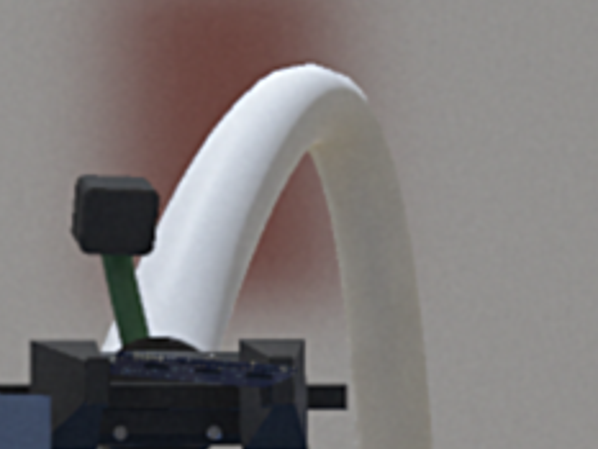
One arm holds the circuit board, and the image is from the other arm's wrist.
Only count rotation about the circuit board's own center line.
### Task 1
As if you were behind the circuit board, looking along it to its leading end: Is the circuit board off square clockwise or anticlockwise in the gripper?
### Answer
anticlockwise
